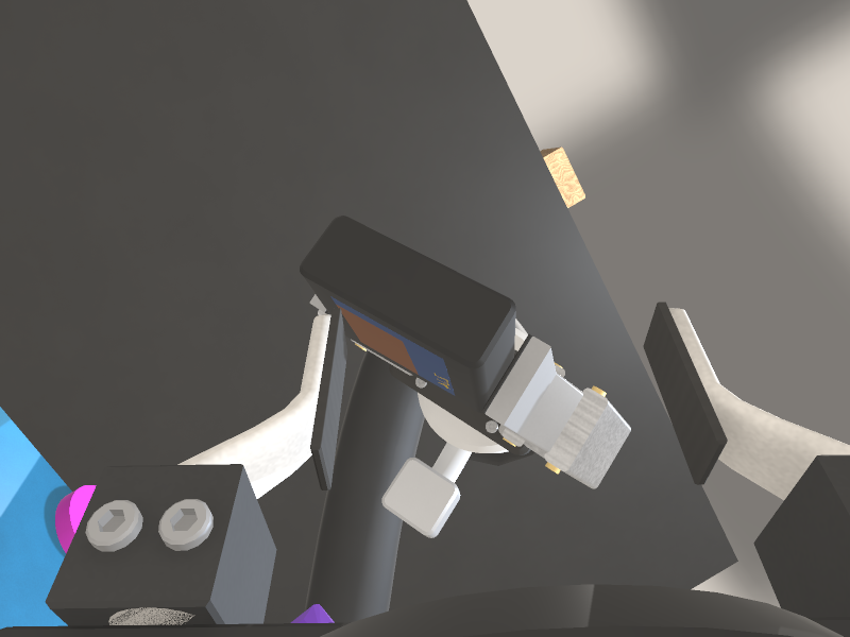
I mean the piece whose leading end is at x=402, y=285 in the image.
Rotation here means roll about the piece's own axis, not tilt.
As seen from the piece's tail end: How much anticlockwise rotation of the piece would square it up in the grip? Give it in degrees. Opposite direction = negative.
2
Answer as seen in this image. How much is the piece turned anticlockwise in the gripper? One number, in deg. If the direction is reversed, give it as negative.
2
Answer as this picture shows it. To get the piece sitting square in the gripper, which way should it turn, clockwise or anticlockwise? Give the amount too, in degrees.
2 degrees clockwise
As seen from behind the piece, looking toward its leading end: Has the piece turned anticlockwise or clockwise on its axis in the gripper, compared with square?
clockwise
